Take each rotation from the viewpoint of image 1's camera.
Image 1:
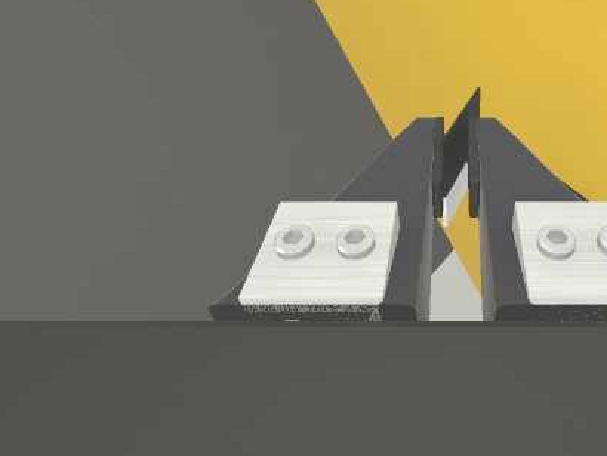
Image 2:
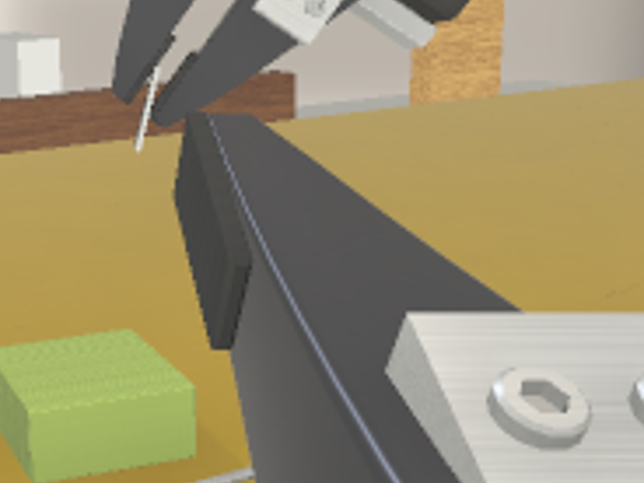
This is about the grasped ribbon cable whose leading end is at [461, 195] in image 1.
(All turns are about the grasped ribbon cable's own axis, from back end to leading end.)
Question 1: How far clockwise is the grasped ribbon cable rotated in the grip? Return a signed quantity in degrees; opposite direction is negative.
22
